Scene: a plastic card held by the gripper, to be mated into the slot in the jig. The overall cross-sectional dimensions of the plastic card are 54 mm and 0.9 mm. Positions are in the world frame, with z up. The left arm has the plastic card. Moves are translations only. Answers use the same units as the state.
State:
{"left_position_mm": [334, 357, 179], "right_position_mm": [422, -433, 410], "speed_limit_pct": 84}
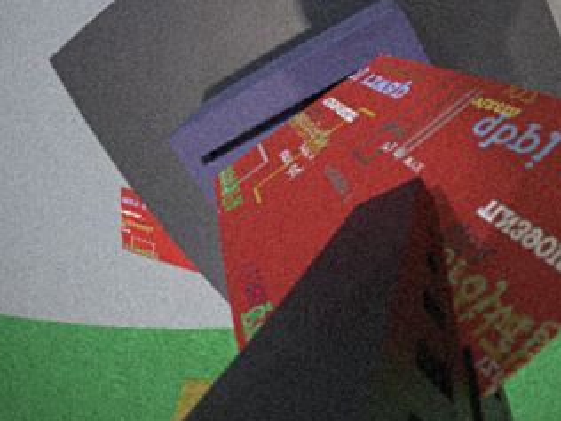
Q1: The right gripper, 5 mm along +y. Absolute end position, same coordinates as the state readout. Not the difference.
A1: [422, -428, 410]
